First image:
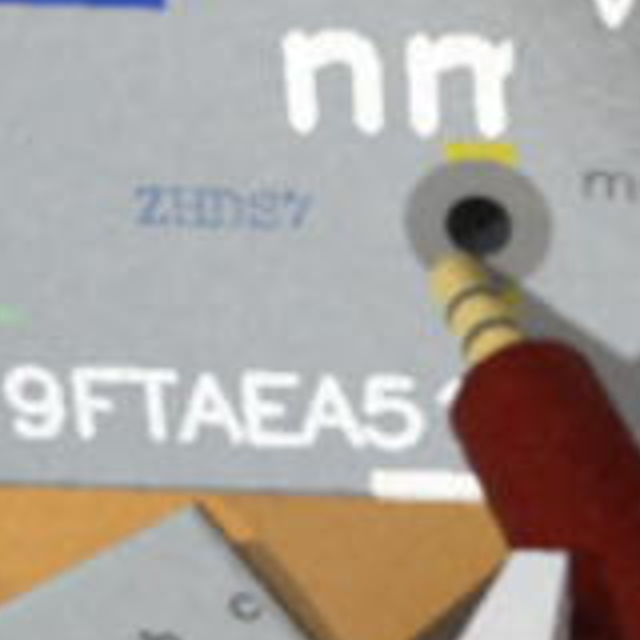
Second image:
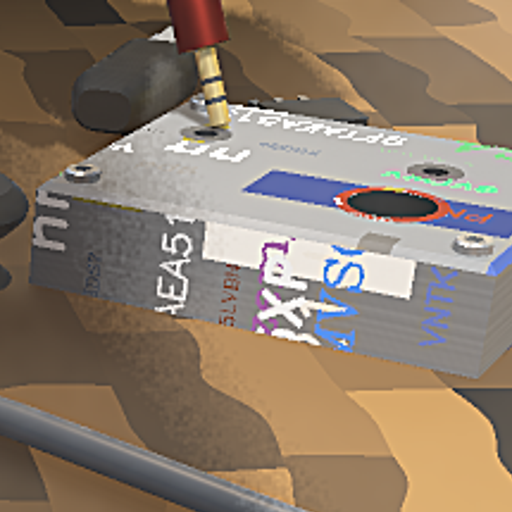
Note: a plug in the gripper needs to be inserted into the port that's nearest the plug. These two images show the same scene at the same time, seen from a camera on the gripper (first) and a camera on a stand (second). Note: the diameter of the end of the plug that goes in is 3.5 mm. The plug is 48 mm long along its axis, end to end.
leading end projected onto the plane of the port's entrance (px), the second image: [220, 130]
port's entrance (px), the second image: [205, 133]
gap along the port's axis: 0.7 mm
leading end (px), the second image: [221, 127]
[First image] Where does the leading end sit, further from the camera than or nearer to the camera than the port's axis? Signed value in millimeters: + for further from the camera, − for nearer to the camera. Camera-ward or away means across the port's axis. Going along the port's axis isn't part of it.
+3.3
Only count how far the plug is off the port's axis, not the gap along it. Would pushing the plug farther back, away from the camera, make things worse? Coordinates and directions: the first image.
Yes
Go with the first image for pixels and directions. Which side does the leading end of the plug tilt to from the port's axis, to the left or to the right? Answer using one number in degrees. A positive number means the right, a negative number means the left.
-24
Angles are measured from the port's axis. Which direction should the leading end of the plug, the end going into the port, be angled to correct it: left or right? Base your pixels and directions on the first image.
right
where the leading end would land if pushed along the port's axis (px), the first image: [456, 269]
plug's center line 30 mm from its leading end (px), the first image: [618, 577]
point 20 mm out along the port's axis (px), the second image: [219, 17]
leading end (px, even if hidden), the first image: [455, 274]
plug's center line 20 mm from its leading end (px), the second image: [196, 12]
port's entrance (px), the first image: [478, 225]
